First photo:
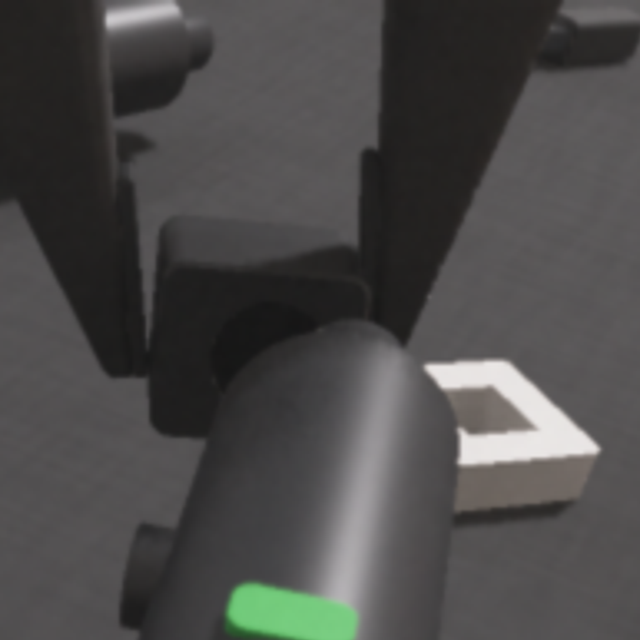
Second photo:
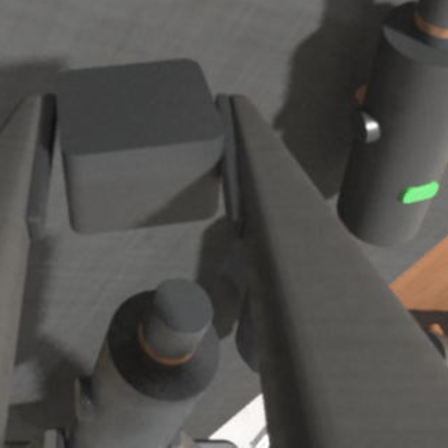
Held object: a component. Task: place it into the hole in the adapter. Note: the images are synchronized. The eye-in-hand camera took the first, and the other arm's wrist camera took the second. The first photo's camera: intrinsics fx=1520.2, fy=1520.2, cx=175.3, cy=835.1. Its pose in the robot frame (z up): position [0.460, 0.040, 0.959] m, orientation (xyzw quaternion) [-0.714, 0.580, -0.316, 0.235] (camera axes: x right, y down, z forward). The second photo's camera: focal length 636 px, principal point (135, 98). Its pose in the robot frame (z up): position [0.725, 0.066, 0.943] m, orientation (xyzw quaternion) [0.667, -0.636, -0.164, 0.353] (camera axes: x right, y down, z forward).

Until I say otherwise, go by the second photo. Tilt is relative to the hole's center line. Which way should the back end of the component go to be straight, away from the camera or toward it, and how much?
Toward the camera, 4.7 degrees.
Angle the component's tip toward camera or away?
away
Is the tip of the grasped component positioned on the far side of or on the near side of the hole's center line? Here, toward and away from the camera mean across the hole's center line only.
near side
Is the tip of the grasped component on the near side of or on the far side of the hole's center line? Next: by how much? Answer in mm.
near side, 8.0 mm
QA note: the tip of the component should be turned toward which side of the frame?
Left
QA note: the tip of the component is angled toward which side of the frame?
Right
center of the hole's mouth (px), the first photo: (269, 361)
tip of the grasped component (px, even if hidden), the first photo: (352, 372)
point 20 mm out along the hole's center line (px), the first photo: (281, 427)
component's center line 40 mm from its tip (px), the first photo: (303, 587)
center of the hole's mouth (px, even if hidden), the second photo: (144, 181)
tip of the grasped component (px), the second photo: (183, 305)
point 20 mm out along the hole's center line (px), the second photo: (145, 252)
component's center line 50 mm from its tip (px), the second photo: (133, 404)
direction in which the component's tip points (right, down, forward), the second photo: [0.20, -0.71, -0.67]
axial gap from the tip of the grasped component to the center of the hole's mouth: 25.9 mm
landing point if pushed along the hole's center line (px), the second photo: (187, 216)
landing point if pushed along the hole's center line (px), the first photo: (327, 289)
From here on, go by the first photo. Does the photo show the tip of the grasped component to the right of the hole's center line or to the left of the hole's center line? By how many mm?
right, 8.9 mm
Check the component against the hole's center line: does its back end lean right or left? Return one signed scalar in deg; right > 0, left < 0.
-13.4
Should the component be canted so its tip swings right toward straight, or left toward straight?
Left
